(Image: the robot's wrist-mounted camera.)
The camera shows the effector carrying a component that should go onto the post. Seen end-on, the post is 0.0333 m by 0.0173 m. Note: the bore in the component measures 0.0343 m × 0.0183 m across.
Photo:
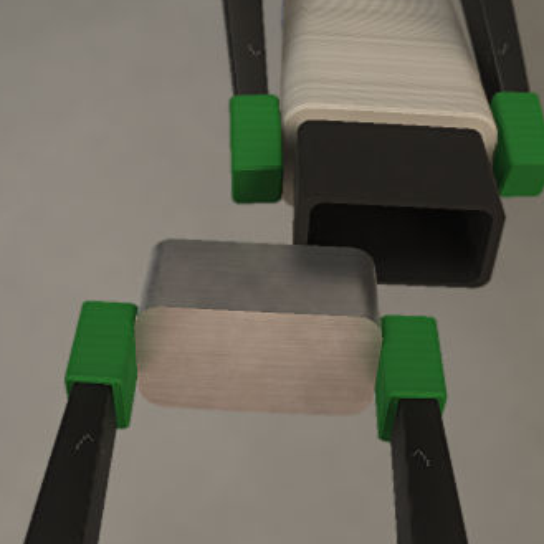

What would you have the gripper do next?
Swing the component's tail end 3 deg away from the camera, pivoting on its leading end. Shift the component 22.7 mm right and 8.6 mm toward the camera. Then push it straight on.

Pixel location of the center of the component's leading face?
[260, 293]

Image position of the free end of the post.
[398, 244]

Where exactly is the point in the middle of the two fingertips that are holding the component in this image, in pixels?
[258, 334]

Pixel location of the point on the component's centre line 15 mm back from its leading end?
[257, 353]

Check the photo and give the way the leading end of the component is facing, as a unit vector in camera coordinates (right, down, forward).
[0.03, -0.56, 0.83]

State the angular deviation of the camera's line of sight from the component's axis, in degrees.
38 deg

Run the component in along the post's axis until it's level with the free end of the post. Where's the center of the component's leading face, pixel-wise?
[260, 289]
